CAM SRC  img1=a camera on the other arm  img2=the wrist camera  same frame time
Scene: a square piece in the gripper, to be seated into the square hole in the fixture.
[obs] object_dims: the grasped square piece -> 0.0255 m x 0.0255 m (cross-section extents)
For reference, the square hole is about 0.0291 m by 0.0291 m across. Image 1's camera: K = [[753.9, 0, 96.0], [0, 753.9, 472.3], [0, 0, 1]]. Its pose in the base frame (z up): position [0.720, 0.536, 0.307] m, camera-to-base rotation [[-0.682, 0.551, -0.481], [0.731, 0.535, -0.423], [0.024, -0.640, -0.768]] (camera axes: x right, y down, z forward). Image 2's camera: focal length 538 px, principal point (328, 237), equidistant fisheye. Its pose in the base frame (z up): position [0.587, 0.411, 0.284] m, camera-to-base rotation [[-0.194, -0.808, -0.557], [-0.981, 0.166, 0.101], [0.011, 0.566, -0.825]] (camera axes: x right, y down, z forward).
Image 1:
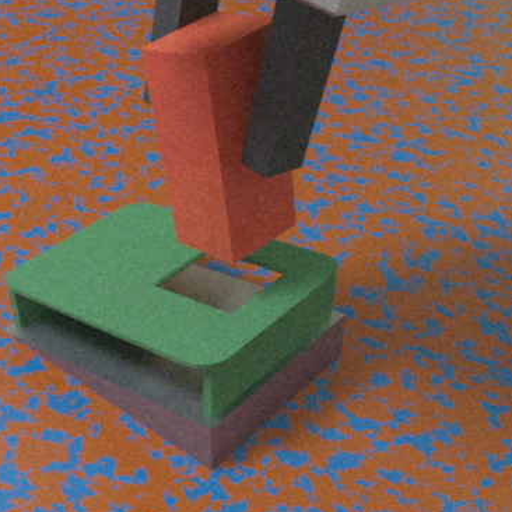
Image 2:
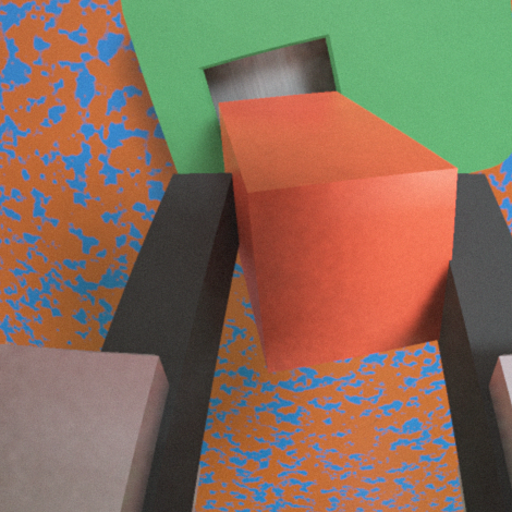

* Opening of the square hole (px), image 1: (219, 277)
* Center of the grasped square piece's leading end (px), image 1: (235, 233)
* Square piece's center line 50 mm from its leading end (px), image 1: (212, 59)
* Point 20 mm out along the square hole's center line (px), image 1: (220, 217)
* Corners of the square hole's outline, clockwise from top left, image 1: (155, 284), (210, 247), (285, 270), (230, 311)
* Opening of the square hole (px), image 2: (279, 110)
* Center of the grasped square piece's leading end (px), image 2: (281, 153)
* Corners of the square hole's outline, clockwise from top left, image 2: (202, 70), (326, 38), (349, 149), (236, 179)
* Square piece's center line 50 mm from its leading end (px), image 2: (345, 253)
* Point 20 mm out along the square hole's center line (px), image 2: (288, 142)
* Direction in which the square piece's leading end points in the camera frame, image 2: [-0.25, -0.41, 0.88]
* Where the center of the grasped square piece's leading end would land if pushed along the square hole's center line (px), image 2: (276, 132)
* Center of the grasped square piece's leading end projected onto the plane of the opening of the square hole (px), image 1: (234, 272)

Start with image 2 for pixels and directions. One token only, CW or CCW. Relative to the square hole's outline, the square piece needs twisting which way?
CCW

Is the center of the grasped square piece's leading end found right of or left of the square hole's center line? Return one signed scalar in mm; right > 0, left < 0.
-1.9

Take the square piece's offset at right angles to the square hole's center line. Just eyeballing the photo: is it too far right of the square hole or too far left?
It's too far left.

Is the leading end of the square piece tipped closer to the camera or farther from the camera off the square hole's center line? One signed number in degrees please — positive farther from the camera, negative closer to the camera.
6

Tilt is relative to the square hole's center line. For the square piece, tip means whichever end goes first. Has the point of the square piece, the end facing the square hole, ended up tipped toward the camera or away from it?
Away from it

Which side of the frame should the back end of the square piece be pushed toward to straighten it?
Left

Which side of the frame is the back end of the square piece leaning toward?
Right

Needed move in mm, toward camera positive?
5.1 mm

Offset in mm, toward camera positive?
-5.1 mm

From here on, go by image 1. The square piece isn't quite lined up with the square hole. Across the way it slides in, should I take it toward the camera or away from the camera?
toward

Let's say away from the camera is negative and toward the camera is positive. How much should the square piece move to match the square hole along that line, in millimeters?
+3.1 mm

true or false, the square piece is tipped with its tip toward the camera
false

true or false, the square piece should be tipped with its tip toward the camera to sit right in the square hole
true
